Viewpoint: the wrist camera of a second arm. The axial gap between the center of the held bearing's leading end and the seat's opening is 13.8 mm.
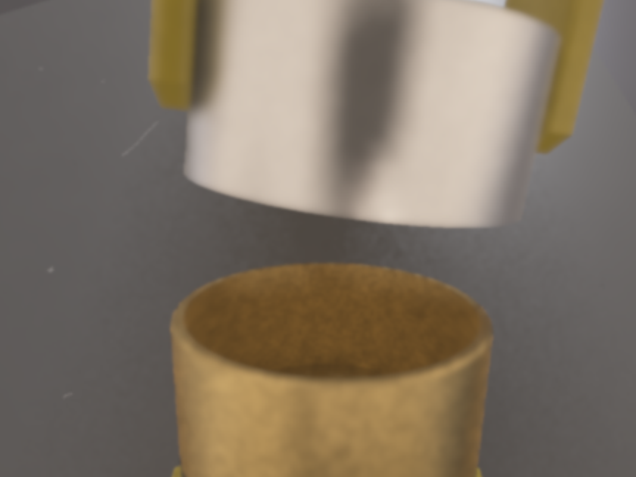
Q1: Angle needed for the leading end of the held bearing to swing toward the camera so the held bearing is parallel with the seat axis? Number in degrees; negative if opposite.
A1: -2.3

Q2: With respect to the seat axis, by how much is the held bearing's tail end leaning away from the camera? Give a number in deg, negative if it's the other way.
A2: 2.3

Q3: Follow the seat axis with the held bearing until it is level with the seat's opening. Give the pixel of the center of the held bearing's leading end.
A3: (348, 321)

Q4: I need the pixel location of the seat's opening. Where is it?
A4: (331, 307)

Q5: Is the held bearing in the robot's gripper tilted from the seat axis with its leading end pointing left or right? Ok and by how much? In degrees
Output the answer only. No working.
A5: left, 6.1°

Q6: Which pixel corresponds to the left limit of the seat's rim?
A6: (188, 303)

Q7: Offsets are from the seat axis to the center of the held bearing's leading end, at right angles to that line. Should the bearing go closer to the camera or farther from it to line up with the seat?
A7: Farther

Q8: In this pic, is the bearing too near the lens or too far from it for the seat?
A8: Too near

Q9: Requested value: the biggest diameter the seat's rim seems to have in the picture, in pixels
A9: 297 px

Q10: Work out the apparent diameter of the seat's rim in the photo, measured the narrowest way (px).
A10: 113 px

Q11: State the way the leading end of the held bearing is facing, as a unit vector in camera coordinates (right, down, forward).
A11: [-0.12, 0.96, 0.27]

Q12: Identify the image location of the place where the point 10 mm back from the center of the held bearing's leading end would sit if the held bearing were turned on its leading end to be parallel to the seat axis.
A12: (356, 78)

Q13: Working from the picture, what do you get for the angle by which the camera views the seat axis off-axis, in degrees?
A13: 68.3°

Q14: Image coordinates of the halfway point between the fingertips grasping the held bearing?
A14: (358, 129)

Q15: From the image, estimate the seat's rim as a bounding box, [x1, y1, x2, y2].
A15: [183, 264, 480, 378]

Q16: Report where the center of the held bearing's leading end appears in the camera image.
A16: (352, 188)

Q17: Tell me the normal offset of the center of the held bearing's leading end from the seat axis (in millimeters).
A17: 4.1 mm
